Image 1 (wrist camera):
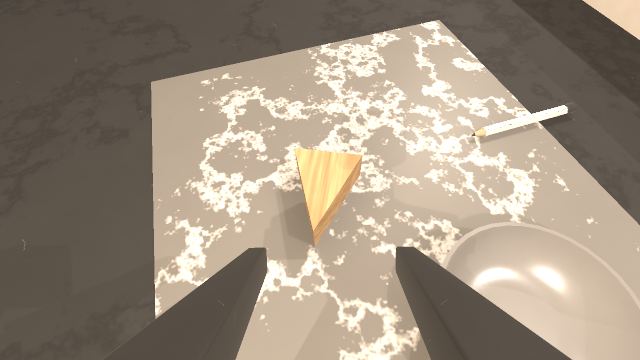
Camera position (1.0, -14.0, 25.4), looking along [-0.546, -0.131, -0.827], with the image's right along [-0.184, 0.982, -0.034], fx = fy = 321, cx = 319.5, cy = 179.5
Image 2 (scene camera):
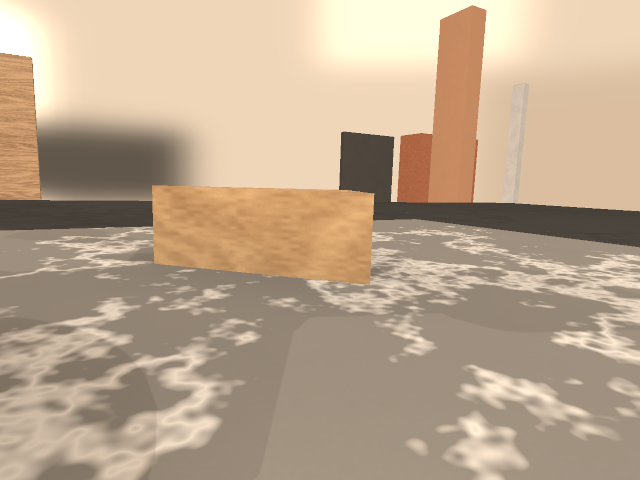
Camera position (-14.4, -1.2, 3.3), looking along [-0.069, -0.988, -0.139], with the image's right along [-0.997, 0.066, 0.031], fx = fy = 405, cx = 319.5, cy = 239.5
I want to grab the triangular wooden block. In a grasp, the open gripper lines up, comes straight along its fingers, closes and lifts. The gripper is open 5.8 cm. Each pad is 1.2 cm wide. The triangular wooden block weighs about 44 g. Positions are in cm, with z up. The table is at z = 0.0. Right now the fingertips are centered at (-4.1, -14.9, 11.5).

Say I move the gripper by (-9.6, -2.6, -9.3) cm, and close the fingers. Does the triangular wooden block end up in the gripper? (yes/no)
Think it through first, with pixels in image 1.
Open fingertips: (286, 187) and (353, 186)
Their height above the table: 2.2 cm
Way in: clear.
The fingers overlap it by 1.8 cm from their tips.
Width at the pads: 3.8 cm
Once gripped, the pads press on it about 20° from head-on.
Weight: about 44 g
Center of mass: (324, 184)
The pads can hold that.
Answer: yes

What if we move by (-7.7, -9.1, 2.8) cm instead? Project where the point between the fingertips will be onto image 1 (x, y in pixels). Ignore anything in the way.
(190, 78)

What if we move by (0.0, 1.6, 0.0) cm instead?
(367, 264)
